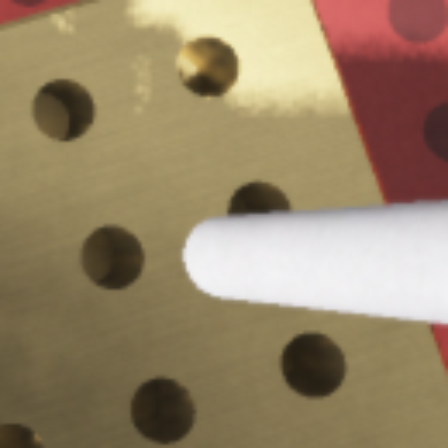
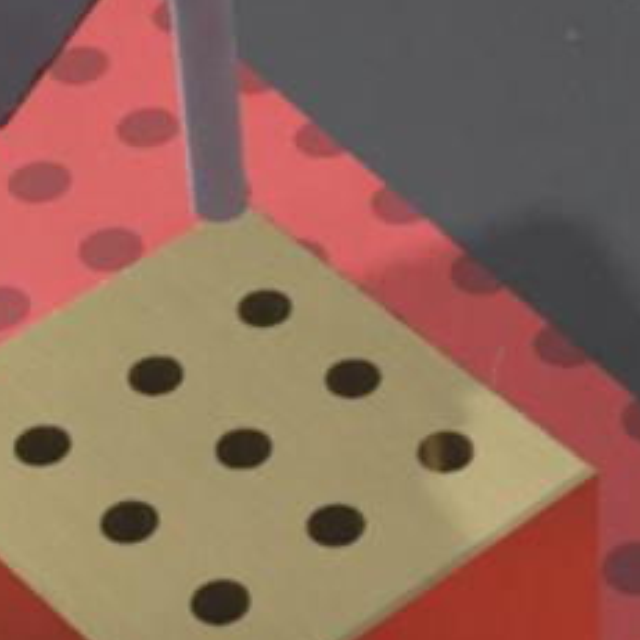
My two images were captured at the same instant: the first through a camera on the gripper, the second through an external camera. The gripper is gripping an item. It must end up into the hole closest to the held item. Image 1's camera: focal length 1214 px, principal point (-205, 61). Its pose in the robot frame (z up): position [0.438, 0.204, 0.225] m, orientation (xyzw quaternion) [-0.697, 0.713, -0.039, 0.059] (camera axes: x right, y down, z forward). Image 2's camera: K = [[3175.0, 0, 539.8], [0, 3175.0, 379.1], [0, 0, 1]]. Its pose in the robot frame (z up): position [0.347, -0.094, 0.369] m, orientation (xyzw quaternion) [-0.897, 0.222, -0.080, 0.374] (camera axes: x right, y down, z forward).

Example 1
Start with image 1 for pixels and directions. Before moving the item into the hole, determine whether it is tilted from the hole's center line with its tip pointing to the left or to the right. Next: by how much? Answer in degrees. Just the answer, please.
2 degrees left

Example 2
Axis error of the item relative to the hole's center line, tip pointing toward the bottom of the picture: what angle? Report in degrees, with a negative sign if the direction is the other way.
1

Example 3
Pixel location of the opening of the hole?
(112, 257)

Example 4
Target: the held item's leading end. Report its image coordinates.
(224, 256)

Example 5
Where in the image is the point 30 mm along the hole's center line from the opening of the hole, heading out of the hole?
(186, 264)

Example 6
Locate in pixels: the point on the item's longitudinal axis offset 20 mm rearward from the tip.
(331, 259)

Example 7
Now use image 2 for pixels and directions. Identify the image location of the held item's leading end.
(219, 202)

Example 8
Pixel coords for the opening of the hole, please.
(243, 448)

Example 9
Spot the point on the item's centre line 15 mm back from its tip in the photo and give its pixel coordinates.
(210, 106)

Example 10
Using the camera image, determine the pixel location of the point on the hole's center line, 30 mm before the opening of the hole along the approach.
(221, 274)

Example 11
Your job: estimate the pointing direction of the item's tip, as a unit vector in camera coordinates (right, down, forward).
[-0.01, 0.69, 0.73]

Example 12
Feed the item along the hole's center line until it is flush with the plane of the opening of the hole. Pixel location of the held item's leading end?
(250, 446)

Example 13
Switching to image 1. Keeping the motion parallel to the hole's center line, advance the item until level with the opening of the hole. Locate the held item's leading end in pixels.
(111, 249)
